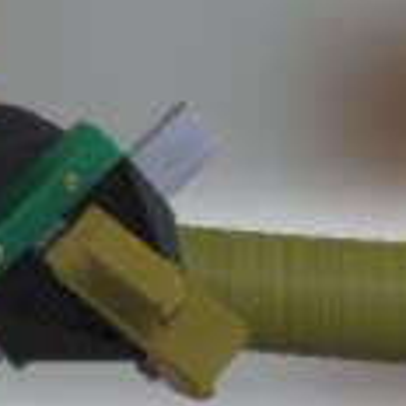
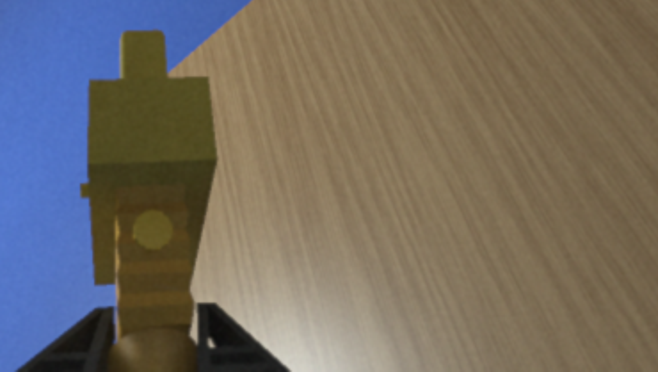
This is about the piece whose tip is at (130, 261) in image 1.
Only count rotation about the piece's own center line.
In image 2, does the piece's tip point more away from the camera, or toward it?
Away

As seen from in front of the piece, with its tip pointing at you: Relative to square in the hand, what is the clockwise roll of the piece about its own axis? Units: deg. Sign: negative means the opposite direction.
-6

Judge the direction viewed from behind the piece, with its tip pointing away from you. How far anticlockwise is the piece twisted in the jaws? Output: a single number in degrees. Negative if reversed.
-6

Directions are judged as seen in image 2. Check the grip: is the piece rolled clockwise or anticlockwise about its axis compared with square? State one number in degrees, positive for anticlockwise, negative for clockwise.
-6

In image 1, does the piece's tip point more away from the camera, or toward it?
Toward
